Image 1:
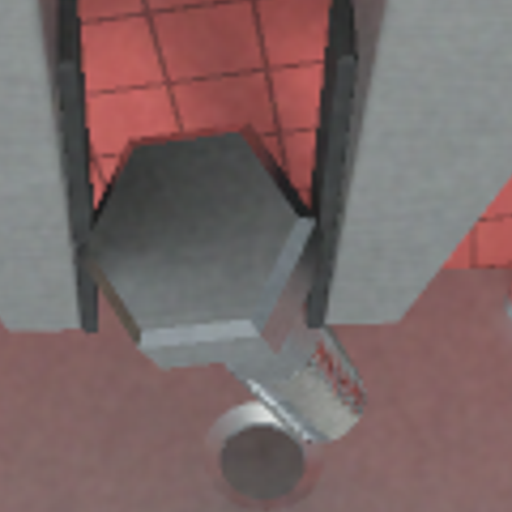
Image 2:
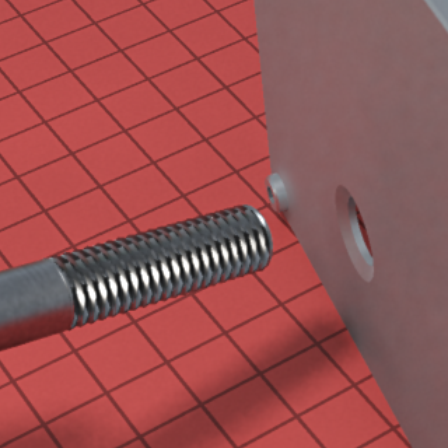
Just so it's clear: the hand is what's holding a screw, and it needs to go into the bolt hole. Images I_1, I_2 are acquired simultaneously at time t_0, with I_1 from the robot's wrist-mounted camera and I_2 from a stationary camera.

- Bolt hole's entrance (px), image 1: (263, 455)
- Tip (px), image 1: (321, 399)
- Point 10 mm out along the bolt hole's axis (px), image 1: (270, 415)
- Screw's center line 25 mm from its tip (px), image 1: (280, 347)
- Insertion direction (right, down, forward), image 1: [-0.01, 0.34, 0.94]
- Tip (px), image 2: (253, 237)
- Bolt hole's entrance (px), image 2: (354, 233)
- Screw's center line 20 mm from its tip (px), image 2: (132, 272)
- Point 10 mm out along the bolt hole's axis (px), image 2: (287, 254)
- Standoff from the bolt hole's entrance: 13.2 mm
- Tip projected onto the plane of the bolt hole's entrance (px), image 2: (340, 211)
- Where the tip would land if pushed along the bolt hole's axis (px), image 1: (308, 453)
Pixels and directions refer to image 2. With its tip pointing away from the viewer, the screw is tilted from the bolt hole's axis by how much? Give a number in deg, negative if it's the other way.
23
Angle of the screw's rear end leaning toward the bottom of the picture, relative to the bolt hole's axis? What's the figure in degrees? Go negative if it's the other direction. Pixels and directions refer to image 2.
0
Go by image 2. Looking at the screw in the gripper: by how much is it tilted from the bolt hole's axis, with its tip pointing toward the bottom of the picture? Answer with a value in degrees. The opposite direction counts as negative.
0
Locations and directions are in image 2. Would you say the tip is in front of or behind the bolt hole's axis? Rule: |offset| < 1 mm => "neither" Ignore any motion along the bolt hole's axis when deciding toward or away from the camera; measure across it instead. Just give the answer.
Behind
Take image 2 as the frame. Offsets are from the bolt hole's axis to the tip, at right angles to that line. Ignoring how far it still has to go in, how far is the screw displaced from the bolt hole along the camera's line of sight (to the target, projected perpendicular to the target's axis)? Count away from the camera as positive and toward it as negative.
+4.0 mm
